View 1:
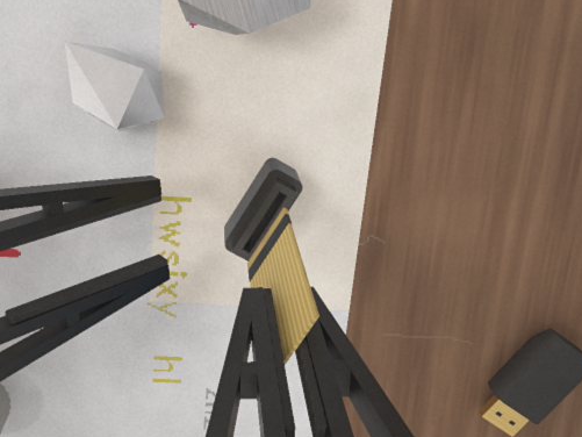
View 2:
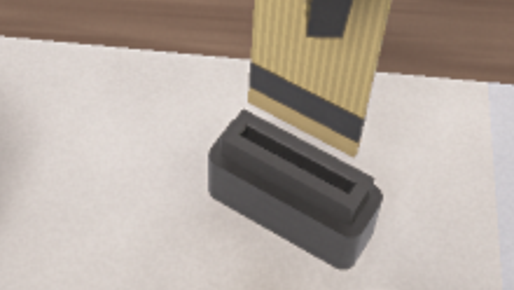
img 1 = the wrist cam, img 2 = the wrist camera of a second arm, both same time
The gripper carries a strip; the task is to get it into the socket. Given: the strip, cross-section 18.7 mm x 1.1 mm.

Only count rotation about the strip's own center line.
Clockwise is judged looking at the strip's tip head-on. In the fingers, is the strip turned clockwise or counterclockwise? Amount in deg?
Counterclockwise, 31°
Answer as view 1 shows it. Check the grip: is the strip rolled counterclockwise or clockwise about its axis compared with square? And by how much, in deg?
Clockwise, 31°
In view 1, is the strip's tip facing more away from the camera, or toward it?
Away
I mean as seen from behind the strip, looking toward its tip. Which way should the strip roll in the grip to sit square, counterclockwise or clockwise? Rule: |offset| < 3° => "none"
Counterclockwise
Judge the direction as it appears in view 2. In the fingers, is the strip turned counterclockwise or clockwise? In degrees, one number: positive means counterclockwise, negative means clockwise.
-31
